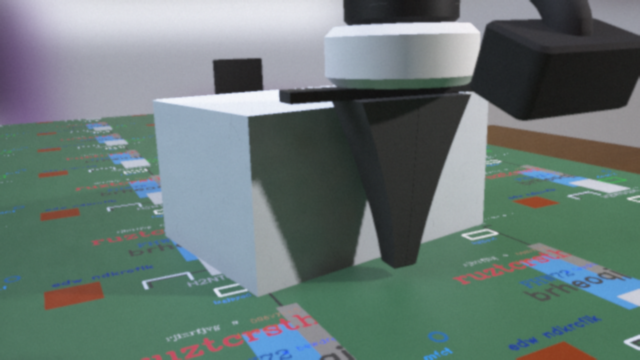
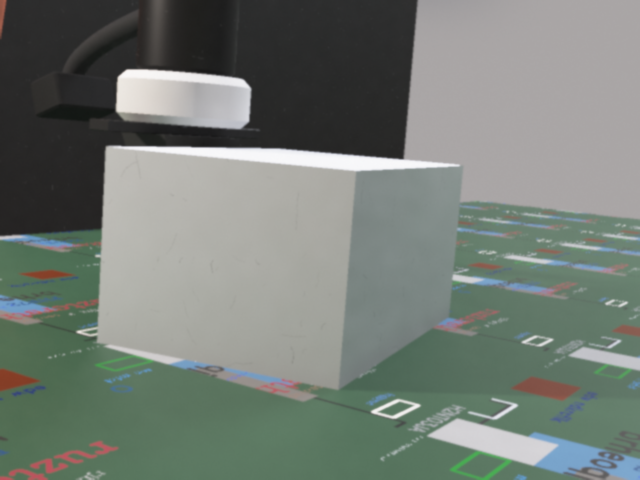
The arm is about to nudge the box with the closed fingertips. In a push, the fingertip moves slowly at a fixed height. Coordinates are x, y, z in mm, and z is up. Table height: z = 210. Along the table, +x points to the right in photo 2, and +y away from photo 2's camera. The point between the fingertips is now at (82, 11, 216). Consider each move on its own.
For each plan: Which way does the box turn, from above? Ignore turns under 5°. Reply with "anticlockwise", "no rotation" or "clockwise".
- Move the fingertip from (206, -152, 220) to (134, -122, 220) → clockwise
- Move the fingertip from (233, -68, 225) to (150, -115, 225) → clockwise
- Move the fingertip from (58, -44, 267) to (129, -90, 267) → anticlockwise
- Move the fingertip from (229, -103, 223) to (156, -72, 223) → clockwise
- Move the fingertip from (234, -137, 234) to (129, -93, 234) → clockwise
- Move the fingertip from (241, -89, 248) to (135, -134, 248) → clockwise
